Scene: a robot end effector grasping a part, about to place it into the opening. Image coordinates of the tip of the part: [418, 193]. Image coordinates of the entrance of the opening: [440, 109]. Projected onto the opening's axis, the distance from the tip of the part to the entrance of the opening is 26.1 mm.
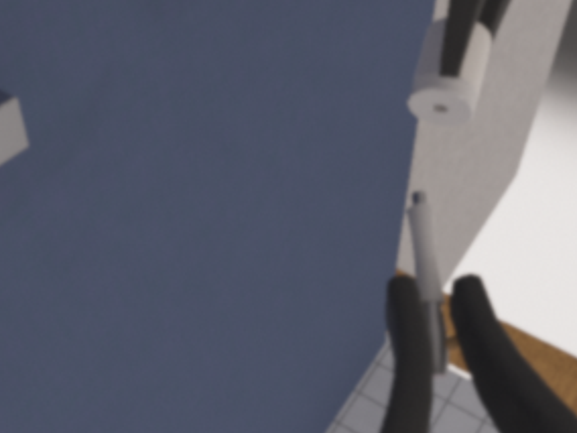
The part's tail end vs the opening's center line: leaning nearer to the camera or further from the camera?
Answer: nearer
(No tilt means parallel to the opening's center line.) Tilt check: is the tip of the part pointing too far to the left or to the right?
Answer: left
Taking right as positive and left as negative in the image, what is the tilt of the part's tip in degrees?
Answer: -18.2°
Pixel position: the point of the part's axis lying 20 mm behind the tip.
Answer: [426, 264]
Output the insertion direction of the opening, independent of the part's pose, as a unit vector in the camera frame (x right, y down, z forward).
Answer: [0.28, -0.90, 0.32]
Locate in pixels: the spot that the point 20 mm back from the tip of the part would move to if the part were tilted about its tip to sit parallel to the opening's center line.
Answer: [400, 263]
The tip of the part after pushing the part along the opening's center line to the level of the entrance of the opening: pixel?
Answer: [440, 109]
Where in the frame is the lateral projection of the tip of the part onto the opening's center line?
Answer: [418, 193]
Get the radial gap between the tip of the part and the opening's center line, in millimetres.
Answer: 0.1 mm
